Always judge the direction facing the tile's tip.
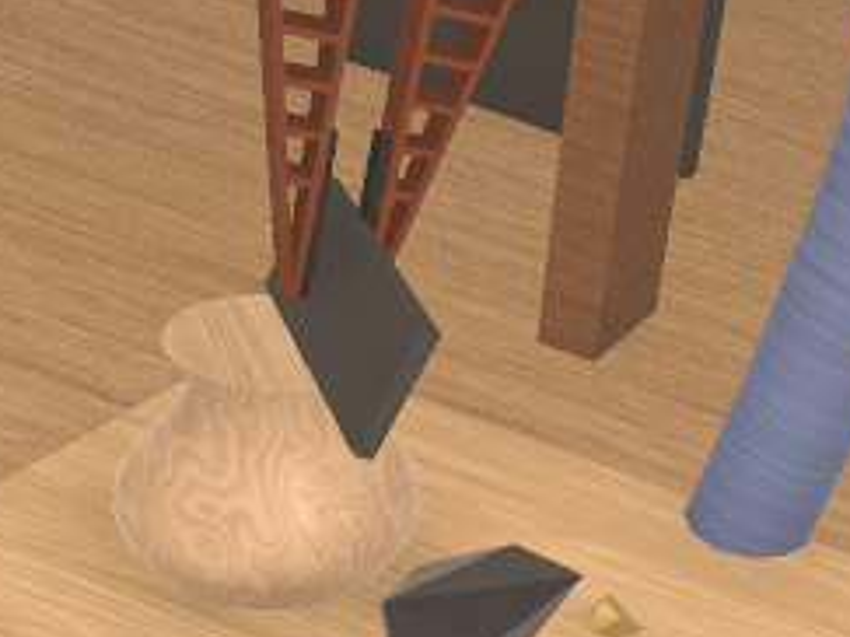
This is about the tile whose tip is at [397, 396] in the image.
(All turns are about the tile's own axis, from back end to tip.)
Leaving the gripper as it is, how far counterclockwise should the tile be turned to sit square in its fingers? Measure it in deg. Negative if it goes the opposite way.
15

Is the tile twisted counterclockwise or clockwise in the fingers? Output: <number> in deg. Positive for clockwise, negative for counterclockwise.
15
